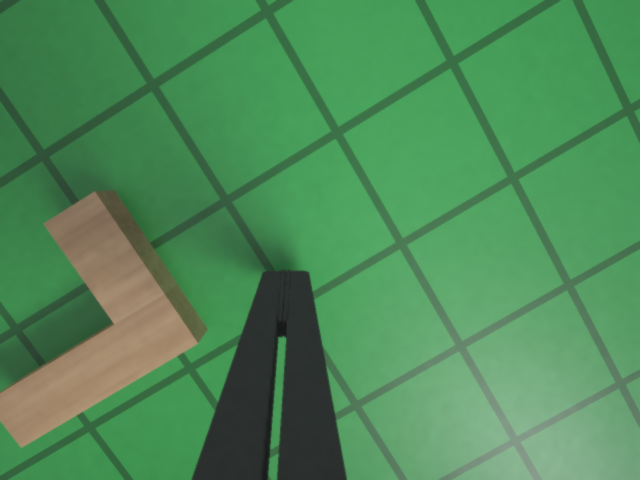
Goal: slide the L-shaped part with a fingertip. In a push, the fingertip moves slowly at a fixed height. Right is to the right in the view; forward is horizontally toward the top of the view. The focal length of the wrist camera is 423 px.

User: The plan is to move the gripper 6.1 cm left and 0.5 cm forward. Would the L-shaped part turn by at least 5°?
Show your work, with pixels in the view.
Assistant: The push goes from (286, 277) to (125, 265).
In the view, it goes mostly left.
The center of mass is at (105, 327).
The push's line passes above the center of mass.
Pushing left, above the center of mass, turns it counterclockwise.
Answer: Yes.

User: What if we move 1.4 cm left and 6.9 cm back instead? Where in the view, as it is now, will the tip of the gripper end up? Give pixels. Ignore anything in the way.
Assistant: (253, 444)

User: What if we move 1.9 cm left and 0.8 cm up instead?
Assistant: (233, 283)
